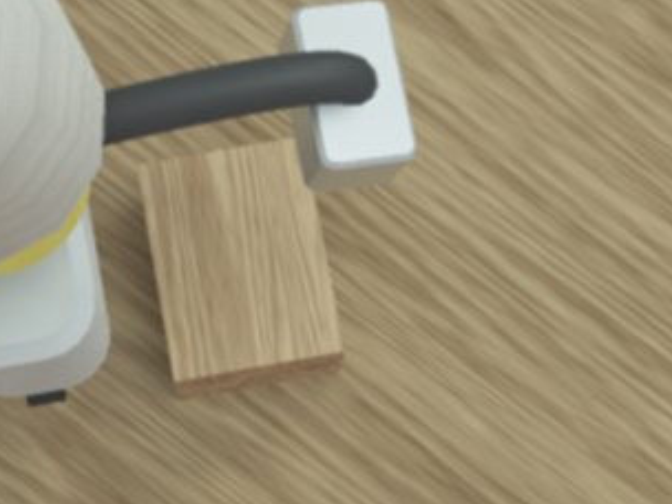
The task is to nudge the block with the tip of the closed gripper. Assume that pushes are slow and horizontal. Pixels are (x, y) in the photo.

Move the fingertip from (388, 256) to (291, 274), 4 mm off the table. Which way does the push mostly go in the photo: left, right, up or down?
left

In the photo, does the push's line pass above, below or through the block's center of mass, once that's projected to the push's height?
Through it

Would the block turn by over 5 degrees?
No.
